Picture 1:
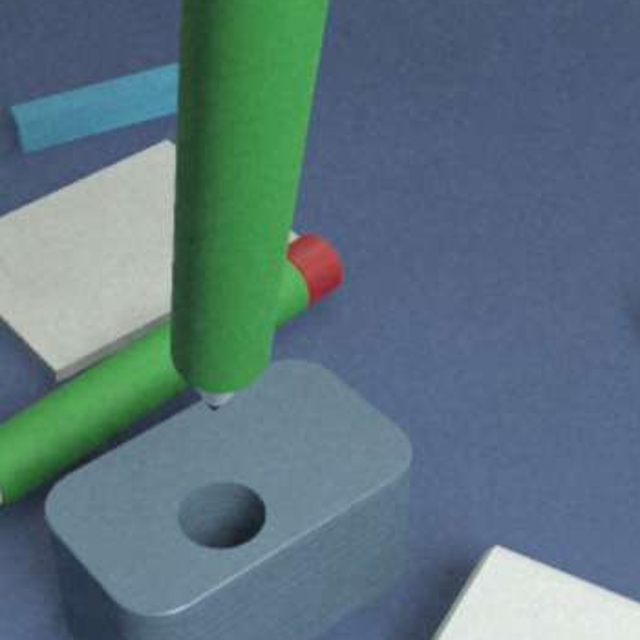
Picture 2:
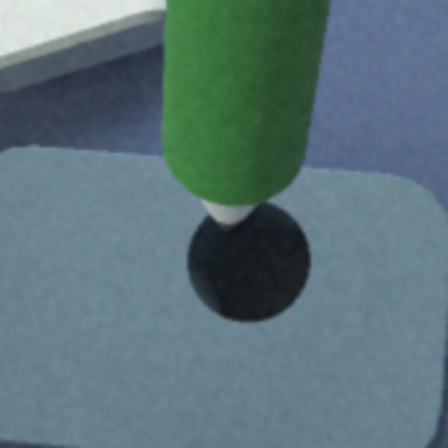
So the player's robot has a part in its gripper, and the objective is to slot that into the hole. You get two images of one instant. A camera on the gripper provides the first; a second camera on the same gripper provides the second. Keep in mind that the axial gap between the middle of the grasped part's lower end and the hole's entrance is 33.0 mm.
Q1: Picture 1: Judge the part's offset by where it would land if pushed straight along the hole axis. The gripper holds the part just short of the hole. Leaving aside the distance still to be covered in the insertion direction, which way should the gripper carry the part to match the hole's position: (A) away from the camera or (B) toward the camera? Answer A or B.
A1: A
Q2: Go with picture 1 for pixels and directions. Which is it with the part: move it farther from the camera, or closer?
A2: Move it farther from the camera, 1 mm.
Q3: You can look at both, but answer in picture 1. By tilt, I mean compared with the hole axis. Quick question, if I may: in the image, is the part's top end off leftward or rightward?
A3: It is off 4° rightward.
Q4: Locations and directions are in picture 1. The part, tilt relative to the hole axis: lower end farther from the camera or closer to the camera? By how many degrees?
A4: farther, 20°
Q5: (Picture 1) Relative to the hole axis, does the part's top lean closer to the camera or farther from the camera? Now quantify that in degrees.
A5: closer, 20°
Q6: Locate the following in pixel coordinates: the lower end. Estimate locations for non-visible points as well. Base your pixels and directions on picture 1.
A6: (214, 406)
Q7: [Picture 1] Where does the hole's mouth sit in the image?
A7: (221, 514)
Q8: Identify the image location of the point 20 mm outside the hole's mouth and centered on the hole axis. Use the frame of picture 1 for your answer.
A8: (217, 448)
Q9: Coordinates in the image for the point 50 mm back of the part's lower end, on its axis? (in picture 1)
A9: (227, 271)
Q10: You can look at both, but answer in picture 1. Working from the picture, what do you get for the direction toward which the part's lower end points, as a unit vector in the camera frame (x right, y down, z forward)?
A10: [0.00, 0.46, 0.89]
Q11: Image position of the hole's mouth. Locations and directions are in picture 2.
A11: (248, 260)
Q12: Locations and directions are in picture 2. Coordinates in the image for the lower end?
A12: (226, 224)
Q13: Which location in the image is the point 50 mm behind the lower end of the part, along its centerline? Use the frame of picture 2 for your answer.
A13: (245, 30)
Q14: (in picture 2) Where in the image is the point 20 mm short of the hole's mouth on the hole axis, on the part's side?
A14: (232, 243)
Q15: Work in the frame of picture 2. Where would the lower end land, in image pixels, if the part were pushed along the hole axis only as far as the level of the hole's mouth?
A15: (254, 254)
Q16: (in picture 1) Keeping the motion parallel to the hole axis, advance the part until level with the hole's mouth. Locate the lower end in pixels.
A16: (222, 519)
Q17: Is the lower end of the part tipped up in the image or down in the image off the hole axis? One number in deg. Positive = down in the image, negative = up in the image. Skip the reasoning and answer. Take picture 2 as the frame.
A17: +18
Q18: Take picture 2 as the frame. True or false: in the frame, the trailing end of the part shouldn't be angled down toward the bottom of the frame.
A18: False
